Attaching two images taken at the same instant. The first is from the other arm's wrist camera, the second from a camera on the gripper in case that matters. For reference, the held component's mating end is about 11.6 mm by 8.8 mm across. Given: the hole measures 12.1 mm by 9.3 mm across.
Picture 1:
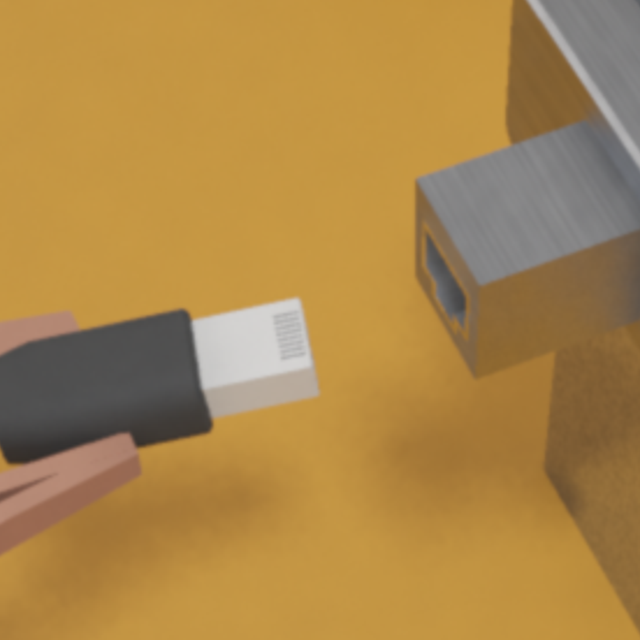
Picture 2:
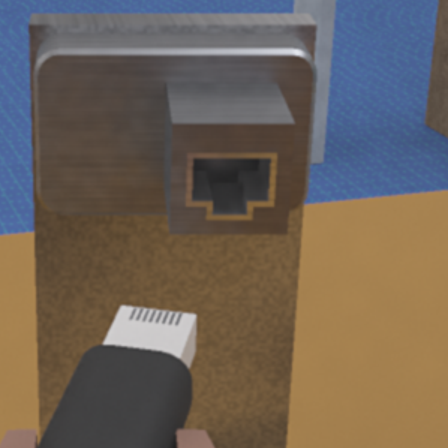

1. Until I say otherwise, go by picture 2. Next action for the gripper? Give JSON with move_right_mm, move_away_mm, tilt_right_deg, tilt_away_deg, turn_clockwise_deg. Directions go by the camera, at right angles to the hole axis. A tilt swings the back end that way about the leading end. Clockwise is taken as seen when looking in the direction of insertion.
{"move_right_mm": 14.6, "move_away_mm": -16.2, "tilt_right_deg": 15, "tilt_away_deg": -4, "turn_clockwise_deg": 0}
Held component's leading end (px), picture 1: (309, 346)
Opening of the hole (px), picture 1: (445, 280)
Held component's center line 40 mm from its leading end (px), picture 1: (20, 408)
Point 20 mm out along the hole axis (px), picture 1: (298, 332)
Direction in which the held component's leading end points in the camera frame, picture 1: [0.98, -0.20, -0.05]
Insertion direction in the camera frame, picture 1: [0.92, -0.36, 0.17]
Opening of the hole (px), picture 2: (231, 180)
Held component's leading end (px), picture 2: (158, 327)
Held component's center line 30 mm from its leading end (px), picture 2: (110, 444)
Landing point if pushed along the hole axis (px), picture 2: (155, 289)
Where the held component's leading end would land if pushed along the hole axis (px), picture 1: (408, 311)
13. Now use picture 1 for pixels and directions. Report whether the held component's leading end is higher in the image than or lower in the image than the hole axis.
Lower
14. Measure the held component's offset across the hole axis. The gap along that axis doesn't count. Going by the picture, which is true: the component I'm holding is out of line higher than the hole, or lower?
lower
